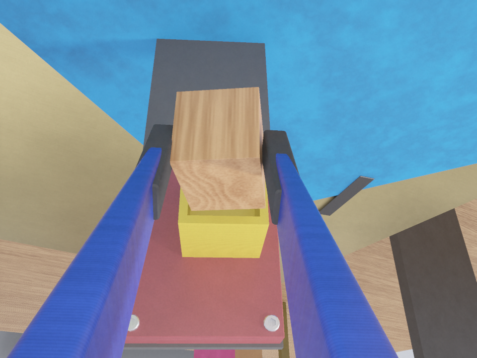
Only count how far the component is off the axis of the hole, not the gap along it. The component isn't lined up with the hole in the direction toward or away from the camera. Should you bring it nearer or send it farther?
Farther
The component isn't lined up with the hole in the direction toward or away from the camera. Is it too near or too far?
Too near
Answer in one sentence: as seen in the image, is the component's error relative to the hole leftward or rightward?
Its error is rightward.
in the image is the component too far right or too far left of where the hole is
too far right
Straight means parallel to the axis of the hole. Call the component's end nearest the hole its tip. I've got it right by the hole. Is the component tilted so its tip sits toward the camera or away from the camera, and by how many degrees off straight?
Tip away from the camera, 2°
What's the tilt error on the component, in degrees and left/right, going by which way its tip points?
10° right
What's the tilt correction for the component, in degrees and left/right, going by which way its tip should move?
10° left
